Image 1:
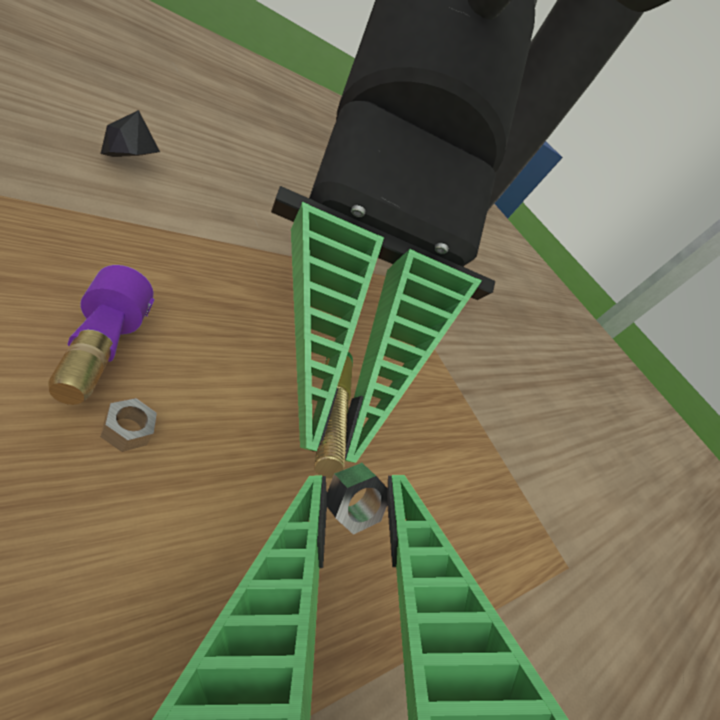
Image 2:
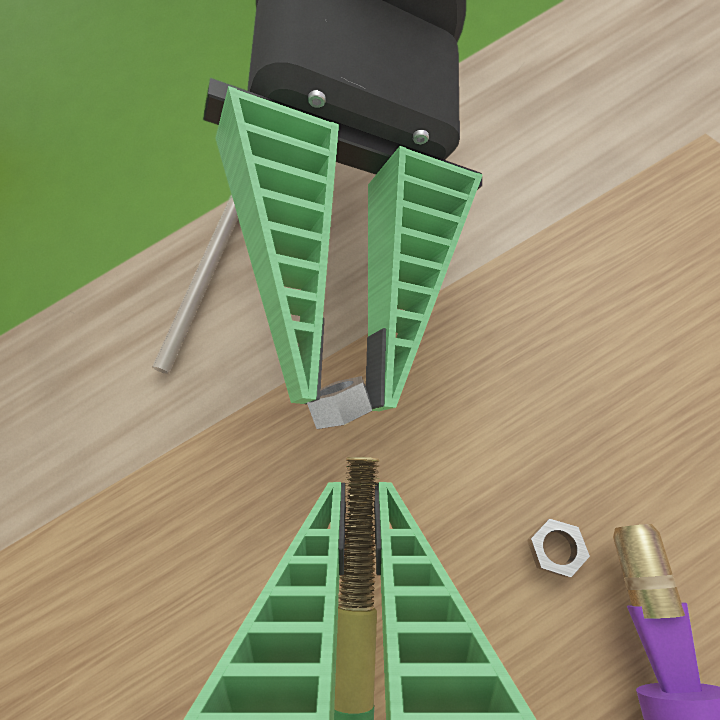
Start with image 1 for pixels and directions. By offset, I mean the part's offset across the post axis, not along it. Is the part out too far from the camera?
No

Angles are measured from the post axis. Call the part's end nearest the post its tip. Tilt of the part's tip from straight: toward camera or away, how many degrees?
Away, 16°

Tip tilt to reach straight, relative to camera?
16° toward the camera.

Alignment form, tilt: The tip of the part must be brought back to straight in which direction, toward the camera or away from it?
The tip must be brought back 16° toward the camera.

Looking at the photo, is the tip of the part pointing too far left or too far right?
It's pointing too far left.

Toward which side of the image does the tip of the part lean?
Left

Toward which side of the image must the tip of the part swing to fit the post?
Right

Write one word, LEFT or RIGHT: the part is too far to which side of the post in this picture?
RIGHT
